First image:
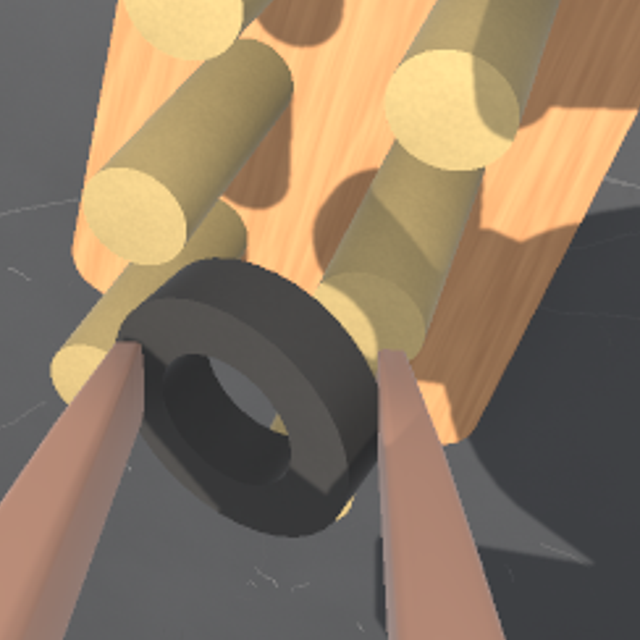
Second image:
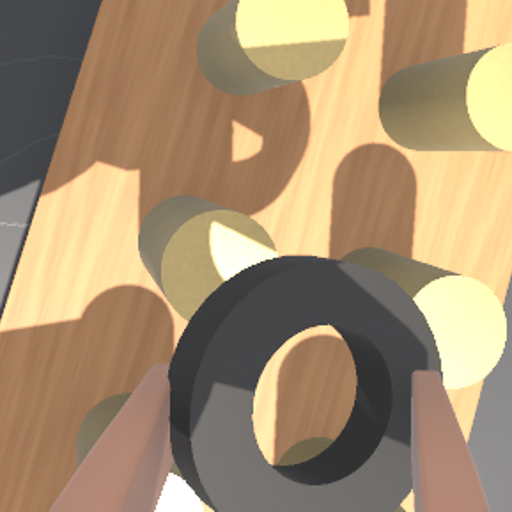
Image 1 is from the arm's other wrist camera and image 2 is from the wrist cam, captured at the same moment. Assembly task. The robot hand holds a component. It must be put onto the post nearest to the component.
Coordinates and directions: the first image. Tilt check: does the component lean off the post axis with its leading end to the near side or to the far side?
near side
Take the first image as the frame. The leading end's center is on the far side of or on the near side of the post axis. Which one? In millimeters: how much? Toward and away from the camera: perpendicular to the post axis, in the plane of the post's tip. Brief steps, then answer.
Leading end at [267, 374], post at [366, 321]
Gap along the axis ≈ 25.1 mm
Pushed straight on, it lands at [333, 249]
Its miss has a component of 49.7 px to the near side
Scale that way ≈ 5.6 px/mm
Offset = 49.7 / 5.6 = 8.9 mm
Final answer: 8.9 mm to the near side
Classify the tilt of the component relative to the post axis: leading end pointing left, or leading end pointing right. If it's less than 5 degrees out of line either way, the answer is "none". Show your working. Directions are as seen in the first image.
Leading end at [267, 374]
10 mm back along its center line: [215, 430]
If it were straight, that would be at [234, 436]
The difference has a component of 19.9 px left
At about 9.34 px/mm, that's 19.9 / 9.34 = 2.1 mm
Its tail end leans asin(2.1 / 10) = 12° that way, so its leading end points right
Final answer: right
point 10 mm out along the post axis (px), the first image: [345, 369]
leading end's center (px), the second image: [292, 389]
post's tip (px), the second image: [220, 269]
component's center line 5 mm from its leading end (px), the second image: [311, 398]
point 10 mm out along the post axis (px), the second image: [232, 278]
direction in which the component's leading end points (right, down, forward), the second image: [-0.48, 0.04, 0.87]
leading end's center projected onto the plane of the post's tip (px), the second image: [254, 349]
